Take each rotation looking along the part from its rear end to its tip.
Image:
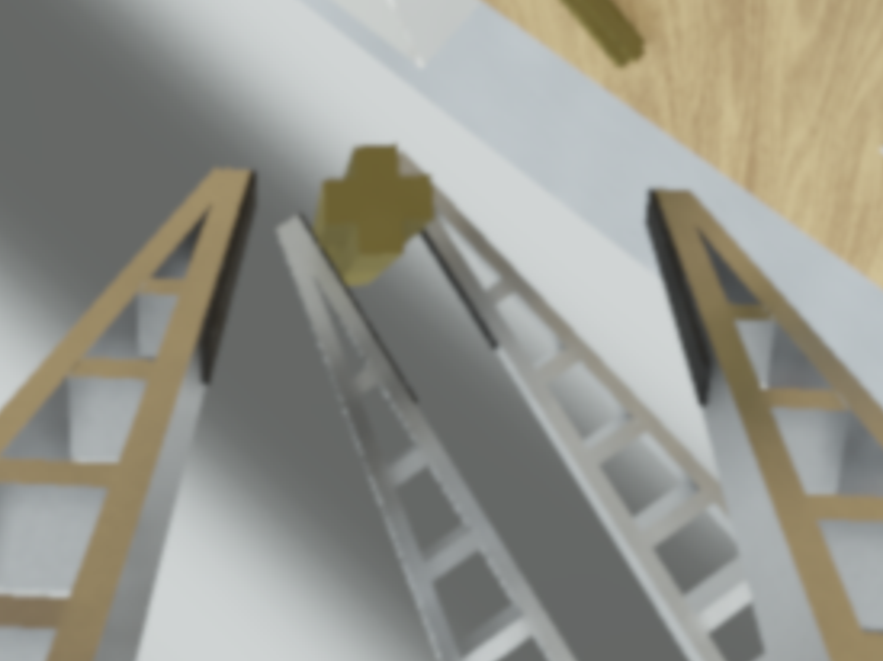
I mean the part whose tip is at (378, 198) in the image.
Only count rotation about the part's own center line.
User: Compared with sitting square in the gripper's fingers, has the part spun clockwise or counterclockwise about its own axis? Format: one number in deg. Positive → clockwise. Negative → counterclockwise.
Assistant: -29
